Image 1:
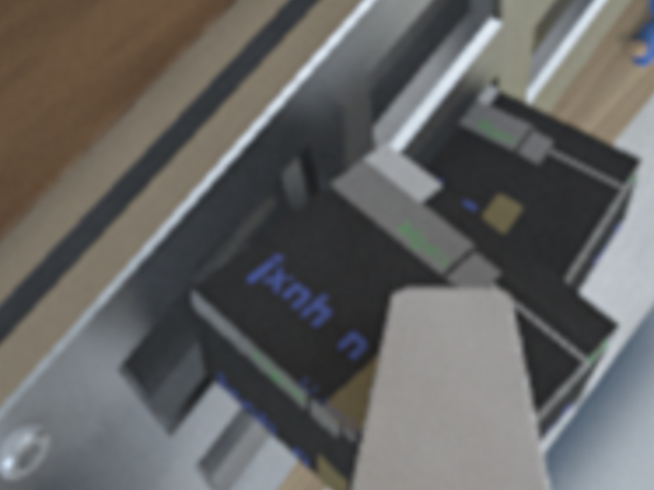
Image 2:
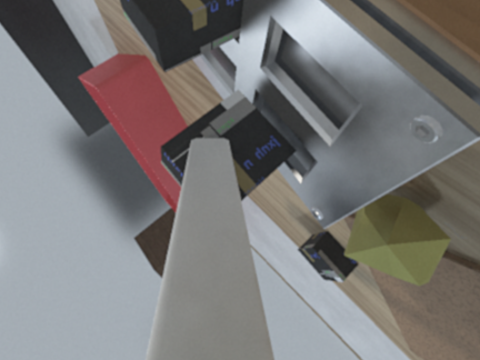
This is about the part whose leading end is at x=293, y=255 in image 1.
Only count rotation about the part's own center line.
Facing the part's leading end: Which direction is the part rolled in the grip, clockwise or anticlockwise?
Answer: anticlockwise
